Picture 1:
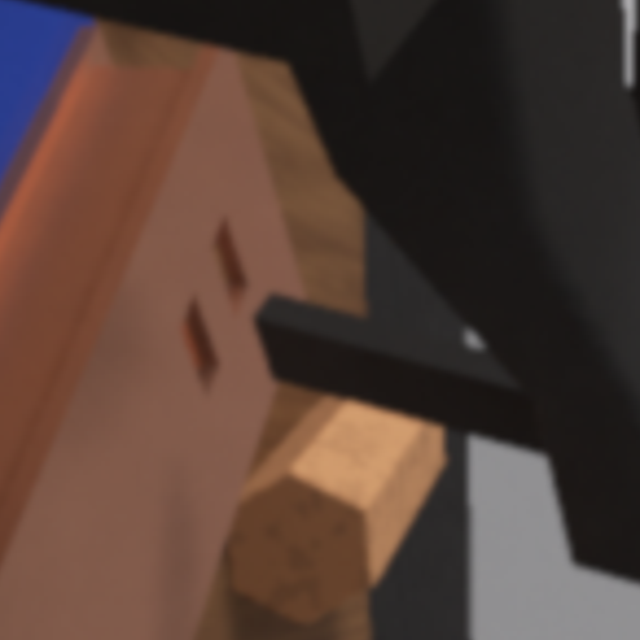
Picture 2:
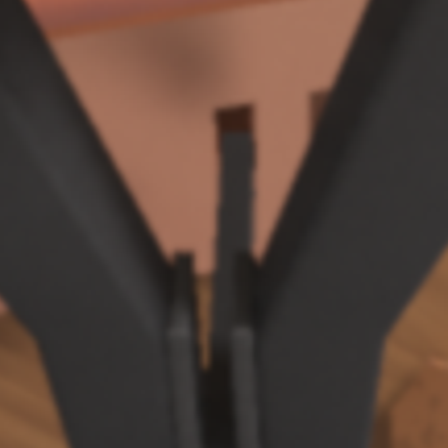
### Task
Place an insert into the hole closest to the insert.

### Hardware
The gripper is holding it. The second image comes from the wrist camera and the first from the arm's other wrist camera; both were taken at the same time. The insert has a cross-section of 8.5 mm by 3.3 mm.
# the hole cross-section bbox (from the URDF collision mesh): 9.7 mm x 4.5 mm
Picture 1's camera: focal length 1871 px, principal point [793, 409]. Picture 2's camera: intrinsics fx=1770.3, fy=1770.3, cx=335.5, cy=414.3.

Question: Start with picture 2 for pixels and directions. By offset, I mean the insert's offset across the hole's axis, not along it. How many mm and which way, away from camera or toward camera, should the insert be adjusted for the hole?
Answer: 4 mm away from the camera.

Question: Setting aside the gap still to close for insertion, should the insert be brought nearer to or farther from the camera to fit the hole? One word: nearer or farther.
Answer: farther

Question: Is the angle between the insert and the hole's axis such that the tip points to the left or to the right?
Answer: Right

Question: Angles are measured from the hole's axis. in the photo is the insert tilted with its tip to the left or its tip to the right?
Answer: right
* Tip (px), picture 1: [271, 336]
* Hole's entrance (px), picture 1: [200, 347]
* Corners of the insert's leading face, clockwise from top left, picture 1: [270, 291], [290, 355], [272, 380], [251, 316]
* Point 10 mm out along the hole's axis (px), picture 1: [306, 351]
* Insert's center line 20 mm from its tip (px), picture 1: [469, 390]
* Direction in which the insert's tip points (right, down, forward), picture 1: [-0.94, -0.25, 0.22]
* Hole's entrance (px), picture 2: [236, 140]
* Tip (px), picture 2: [239, 163]
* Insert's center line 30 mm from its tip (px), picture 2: [227, 373]
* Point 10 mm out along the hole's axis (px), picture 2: [258, 198]
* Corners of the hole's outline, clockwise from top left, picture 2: [213, 109], [254, 101], [257, 170], [218, 177]
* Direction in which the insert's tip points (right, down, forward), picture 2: [0.00, -0.76, 0.65]
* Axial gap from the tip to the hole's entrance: 8 mm
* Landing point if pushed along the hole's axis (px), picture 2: [222, 118]
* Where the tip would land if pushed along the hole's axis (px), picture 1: [187, 333]

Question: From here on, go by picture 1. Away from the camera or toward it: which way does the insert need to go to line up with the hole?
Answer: away

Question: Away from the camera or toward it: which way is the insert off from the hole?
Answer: toward
